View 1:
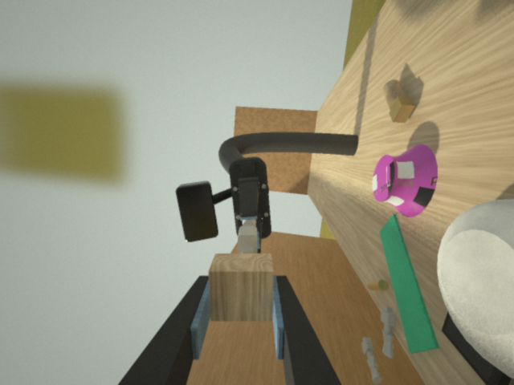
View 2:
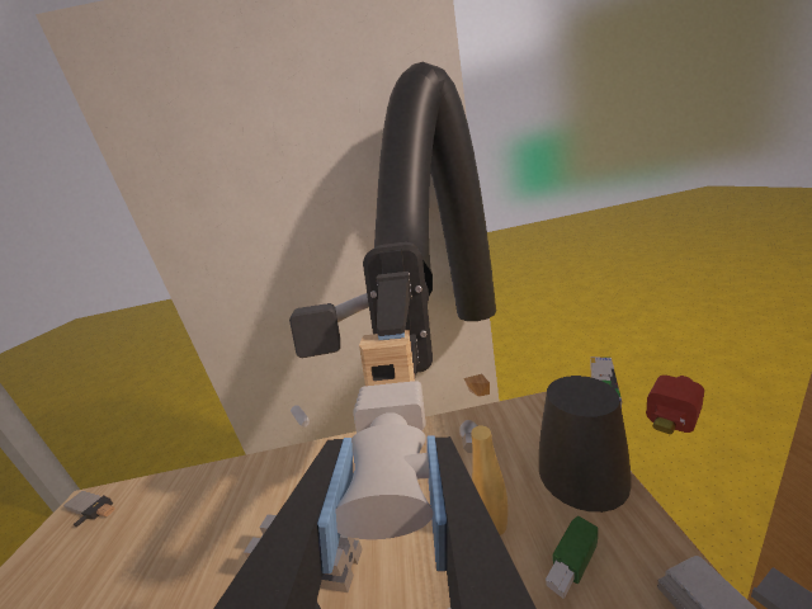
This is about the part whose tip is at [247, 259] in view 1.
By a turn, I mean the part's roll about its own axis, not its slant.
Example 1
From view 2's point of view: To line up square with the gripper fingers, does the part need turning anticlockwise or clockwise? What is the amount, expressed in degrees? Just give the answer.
Clockwise, 5°
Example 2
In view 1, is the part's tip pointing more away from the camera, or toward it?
Toward
